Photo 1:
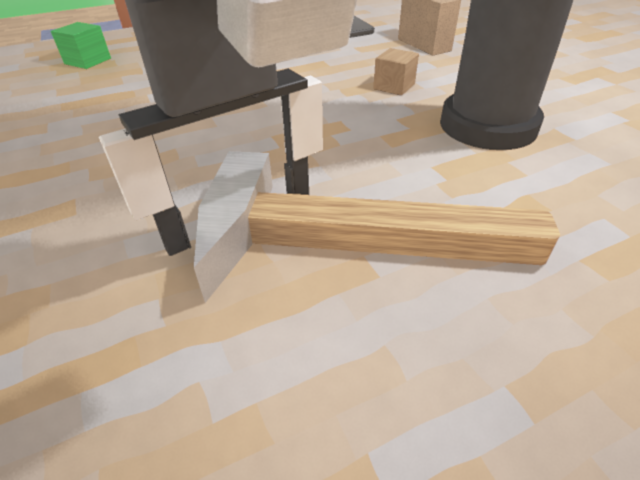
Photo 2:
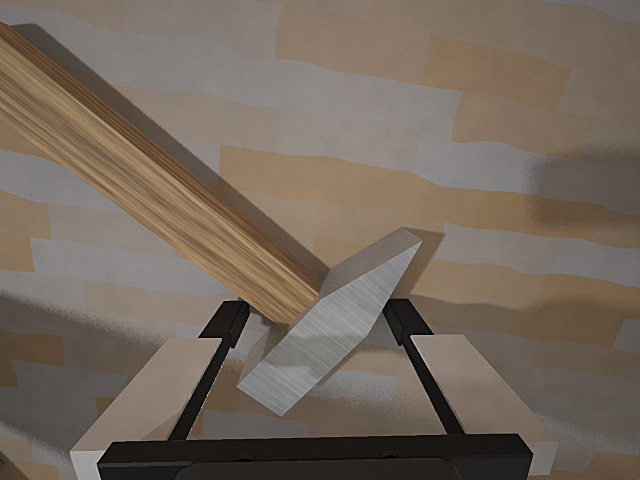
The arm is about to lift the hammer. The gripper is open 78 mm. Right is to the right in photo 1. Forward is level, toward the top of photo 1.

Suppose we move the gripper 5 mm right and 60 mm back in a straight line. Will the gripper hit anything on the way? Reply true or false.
true
